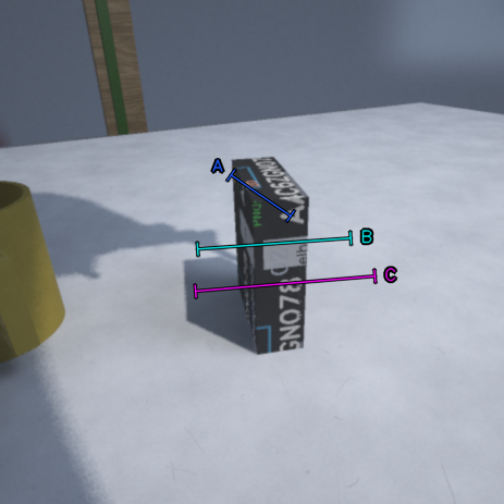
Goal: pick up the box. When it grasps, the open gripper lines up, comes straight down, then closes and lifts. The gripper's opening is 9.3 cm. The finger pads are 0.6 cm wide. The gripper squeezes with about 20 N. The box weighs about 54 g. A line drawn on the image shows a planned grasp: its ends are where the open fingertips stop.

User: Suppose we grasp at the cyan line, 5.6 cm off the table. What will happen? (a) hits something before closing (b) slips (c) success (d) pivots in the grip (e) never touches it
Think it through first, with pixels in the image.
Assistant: Open fingertips: [197, 249] and [350, 238]
Way in: clear.
The fingers overlap it by 4.0 cm from their tips.
Width at the pads: 2.9 cm
Once gripped, the pads press on it head-on.
Weight: about 54 g
Center of mass: [266, 249], 0.8 cm horizontally from the middle of where it's gripped
The pads can hold that.
Answer: c
